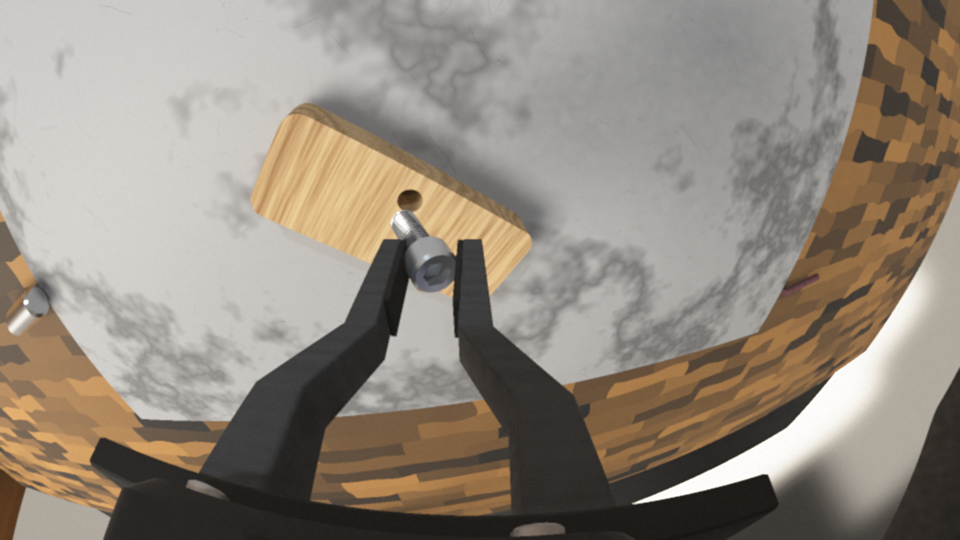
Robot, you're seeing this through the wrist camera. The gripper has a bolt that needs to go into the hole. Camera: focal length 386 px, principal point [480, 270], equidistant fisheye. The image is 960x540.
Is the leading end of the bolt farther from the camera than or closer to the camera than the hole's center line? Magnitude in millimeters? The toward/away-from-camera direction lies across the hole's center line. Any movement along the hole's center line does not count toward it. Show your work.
Tip at [403, 221], hole at [410, 201]
Gap along the axis ≈ 24.0 mm
Pushed straight in, it lands at [401, 187]
Its miss has a component of 14.5 px closer to the camera
Scale that way ≈ 2.57 px/mm
Offset = 14.5 / 2.57 = 5.6 mm
=> closer, 5.6 mm

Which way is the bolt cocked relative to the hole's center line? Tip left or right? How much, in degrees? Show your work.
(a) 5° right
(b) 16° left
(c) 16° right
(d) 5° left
Tip at [403, 221]
20 mm back along its center line: [426, 258]
If it were straight, that would be at [405, 261]
The difference has a component of 21.3 px right
At about 3.98 px/mm, that's 21.3 / 3.98 = 5.4 mm
Its rear end leans asin(5.4 / 20) = 16° that way, so its tip points left
=> b

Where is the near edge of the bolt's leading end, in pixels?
[402, 209]

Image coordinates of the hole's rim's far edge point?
[410, 212]

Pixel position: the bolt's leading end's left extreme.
[390, 224]

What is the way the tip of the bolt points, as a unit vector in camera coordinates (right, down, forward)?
[-0.45, -0.56, 0.70]
